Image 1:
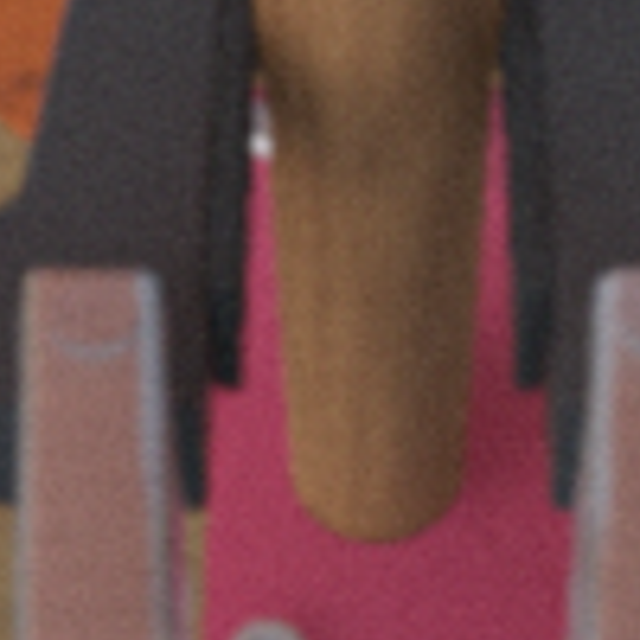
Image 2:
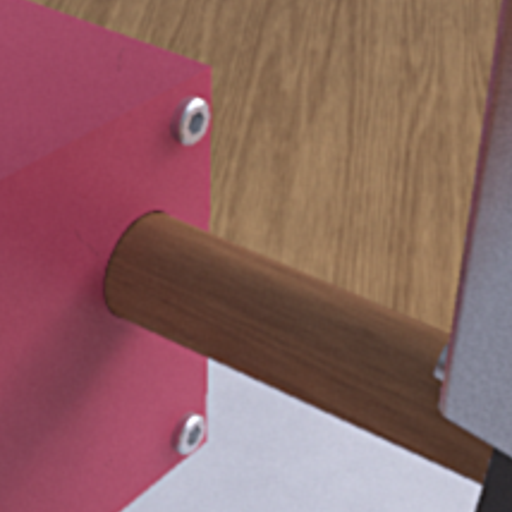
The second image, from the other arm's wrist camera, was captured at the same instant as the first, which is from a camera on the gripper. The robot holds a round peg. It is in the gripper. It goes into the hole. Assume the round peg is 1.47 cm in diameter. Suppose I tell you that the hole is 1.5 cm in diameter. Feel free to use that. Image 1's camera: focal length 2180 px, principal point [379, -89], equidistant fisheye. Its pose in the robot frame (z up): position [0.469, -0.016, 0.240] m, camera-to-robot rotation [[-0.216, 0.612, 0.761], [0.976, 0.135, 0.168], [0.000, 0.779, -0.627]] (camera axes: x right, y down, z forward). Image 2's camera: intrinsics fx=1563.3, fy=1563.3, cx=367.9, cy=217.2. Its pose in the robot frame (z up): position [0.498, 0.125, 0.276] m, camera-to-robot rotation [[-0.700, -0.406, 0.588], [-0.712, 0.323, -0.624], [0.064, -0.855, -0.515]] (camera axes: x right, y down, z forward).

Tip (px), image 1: [377, 462]
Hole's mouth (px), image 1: [377, 463]
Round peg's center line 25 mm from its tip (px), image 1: [378, 325]
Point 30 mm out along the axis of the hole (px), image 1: [377, 295]
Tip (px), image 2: [142, 265]
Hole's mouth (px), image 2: [141, 264]
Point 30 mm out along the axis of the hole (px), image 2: [331, 348]
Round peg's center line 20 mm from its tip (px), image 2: [266, 320]
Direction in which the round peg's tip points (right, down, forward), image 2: [-0.84, -0.33, 0.44]
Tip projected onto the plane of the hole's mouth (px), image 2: [141, 265]
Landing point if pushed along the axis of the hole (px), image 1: [377, 463]

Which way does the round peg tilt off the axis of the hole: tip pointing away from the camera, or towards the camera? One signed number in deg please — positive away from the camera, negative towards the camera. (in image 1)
0
